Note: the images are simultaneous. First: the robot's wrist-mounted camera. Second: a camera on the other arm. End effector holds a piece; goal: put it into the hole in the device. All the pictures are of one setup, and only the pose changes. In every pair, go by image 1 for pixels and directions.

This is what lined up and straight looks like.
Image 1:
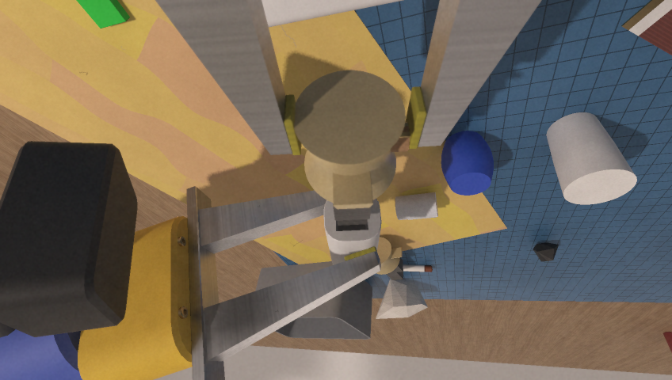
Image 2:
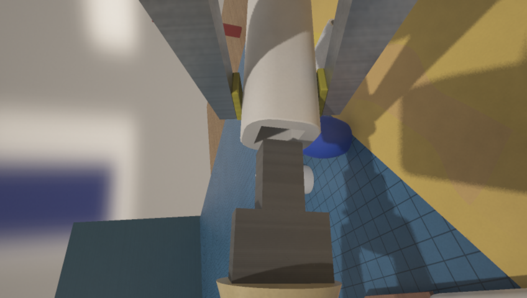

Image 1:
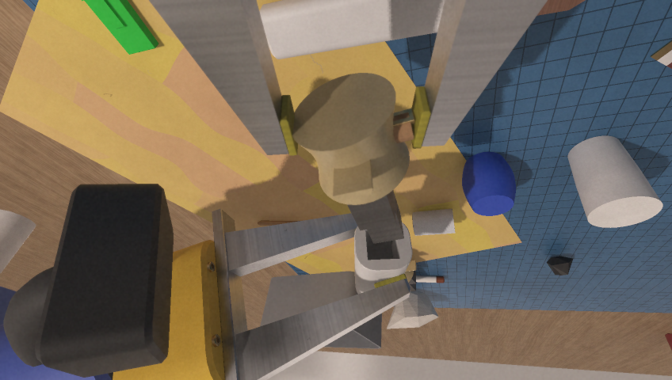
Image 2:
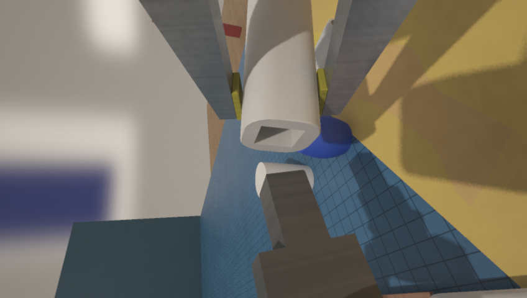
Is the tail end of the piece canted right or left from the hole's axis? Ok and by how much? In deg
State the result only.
Left, 18°
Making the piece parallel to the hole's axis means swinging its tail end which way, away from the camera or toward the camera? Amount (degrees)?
Toward, 7°
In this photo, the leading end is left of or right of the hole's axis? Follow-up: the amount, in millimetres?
Right, 0.9 mm
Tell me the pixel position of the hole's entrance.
[382, 244]

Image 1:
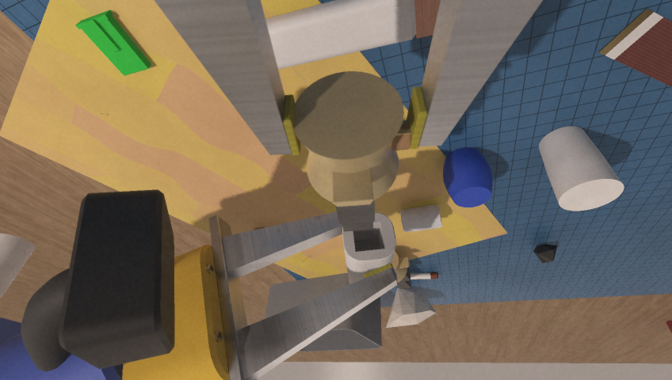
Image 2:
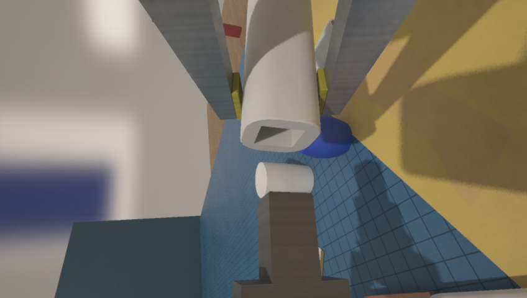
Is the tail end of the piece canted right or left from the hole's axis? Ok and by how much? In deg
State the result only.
Left, 2°
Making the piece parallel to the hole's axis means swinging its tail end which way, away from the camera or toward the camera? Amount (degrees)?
Toward, 2°
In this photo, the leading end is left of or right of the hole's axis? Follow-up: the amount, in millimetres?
Left, 4.7 mm
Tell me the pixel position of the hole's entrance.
[368, 236]
